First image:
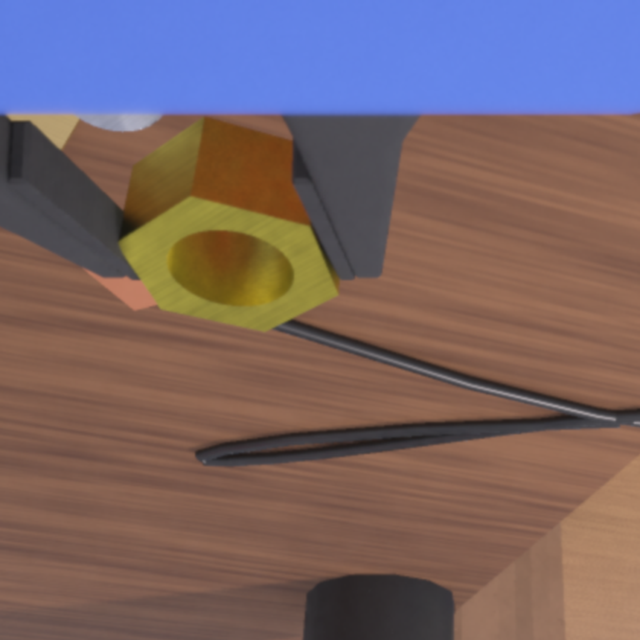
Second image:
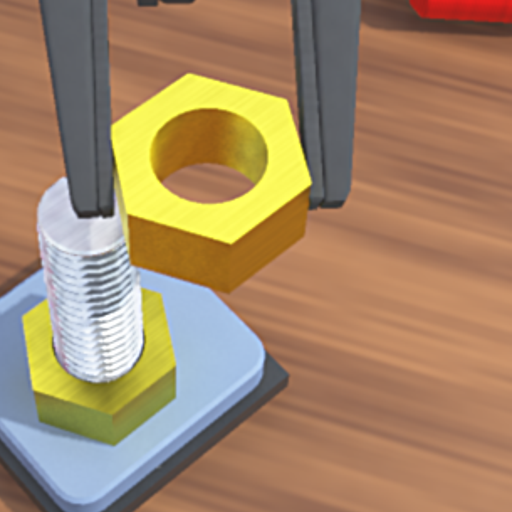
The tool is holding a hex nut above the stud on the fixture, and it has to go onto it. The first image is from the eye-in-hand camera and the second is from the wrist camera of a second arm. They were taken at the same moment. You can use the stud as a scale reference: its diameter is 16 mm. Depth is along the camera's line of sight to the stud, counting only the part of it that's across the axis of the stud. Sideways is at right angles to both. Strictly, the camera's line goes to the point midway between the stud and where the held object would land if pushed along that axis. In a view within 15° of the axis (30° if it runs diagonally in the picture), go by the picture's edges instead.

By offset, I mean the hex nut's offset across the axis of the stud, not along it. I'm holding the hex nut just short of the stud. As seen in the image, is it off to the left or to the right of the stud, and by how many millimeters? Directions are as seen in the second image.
To the right, 18.2 mm
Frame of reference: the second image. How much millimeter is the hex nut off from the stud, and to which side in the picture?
18.2 mm to the right
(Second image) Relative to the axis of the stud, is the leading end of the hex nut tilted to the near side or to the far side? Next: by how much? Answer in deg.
1.0 degrees to the near side
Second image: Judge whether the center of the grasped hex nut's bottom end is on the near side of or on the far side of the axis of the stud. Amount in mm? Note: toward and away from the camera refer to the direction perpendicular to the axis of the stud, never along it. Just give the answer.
7.4 mm to the near side
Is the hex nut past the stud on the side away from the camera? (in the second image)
No
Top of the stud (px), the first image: (108,94)
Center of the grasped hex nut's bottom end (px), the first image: (242,191)
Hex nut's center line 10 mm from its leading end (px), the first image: (234,248)
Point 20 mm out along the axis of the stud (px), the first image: (83,208)
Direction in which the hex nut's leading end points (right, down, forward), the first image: [0.00, -0.87, 0.50]
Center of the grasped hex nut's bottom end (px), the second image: (207,209)
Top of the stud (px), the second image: (86,211)
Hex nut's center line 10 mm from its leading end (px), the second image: (208,170)
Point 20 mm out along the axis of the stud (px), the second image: (79,135)
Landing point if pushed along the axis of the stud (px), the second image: (206,248)
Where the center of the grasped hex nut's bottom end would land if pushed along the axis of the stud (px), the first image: (250,133)
